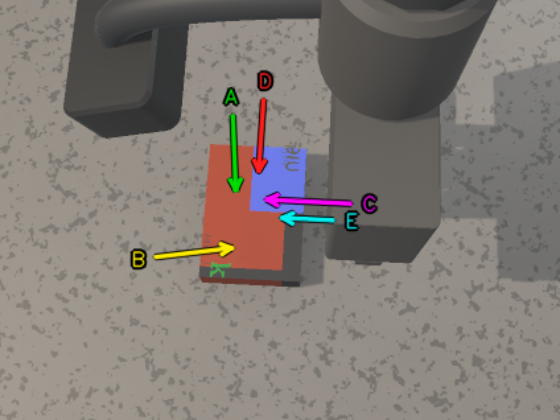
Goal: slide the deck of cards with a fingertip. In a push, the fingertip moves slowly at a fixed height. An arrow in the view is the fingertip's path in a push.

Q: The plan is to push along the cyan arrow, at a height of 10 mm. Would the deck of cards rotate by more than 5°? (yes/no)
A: no
